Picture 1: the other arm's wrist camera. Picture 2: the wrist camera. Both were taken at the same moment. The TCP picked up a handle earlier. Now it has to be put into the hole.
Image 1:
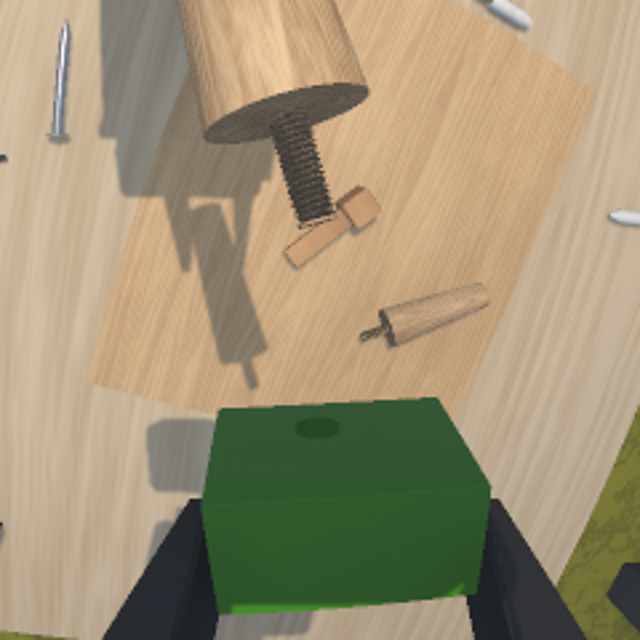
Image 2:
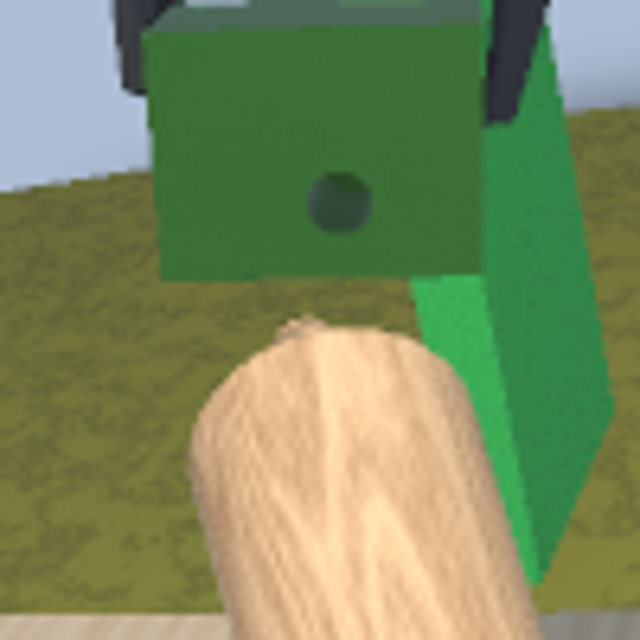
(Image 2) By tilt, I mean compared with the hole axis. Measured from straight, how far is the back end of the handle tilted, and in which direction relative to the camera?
7°, away from the camera

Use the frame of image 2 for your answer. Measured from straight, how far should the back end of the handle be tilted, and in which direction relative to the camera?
7°, toward the camera

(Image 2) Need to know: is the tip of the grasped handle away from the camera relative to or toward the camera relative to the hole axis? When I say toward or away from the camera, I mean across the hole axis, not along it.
Away

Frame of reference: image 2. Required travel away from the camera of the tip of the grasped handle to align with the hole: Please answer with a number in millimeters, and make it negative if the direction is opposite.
-4

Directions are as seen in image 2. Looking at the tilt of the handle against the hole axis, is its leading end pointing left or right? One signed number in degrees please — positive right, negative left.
-17

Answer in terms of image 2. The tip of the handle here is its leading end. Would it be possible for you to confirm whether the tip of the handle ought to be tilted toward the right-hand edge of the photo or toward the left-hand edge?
It ought to be tilted toward the right-hand edge.
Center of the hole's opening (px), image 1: (317, 427)
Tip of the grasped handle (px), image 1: (317, 223)
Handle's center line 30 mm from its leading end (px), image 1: (261, 28)
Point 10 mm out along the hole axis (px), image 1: (315, 363)
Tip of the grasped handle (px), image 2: (304, 344)
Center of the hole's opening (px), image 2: (339, 203)
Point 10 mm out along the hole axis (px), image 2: (331, 233)
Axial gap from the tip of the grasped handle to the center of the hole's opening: 29 mm
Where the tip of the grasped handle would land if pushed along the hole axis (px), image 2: (332, 240)
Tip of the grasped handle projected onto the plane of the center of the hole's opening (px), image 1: (322, 415)

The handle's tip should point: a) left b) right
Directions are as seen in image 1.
a

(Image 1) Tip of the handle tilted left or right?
Right
